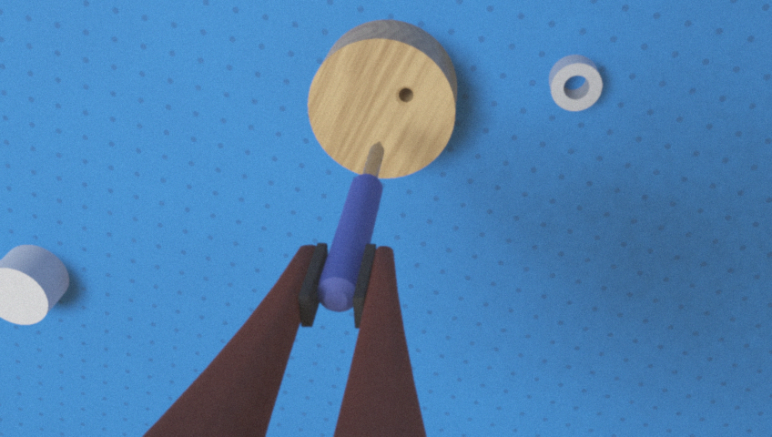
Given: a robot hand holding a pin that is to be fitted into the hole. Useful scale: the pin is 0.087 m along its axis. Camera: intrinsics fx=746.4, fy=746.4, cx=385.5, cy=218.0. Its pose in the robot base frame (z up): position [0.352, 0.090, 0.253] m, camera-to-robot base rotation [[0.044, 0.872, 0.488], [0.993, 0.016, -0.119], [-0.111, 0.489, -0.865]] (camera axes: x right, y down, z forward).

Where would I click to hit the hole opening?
[405, 96]
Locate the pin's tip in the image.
[379, 142]
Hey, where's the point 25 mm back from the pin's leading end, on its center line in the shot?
[370, 175]
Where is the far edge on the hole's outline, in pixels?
[403, 103]
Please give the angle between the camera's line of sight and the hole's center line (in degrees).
20.7
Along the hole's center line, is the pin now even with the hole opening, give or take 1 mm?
no
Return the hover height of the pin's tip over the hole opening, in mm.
15.1
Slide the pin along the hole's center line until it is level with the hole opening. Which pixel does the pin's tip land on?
[384, 123]
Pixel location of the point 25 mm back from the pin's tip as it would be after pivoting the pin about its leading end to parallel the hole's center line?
[368, 177]
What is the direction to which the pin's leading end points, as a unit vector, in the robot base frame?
[0.02, -0.01, -1.00]
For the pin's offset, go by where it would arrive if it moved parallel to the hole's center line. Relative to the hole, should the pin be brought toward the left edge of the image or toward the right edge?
It should be brought toward the right edge.
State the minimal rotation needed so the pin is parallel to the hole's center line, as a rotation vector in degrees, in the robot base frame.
[1, 1, 0]
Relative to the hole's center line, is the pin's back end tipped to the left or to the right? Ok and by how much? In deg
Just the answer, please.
0.5 degrees right
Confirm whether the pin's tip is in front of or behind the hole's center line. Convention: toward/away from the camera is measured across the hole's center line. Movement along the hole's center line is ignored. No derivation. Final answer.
behind
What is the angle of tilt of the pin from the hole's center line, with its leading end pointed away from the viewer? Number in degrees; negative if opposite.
1.3
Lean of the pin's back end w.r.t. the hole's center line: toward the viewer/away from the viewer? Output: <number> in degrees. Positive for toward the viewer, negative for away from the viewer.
1.3
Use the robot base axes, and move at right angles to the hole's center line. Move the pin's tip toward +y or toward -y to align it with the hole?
+y
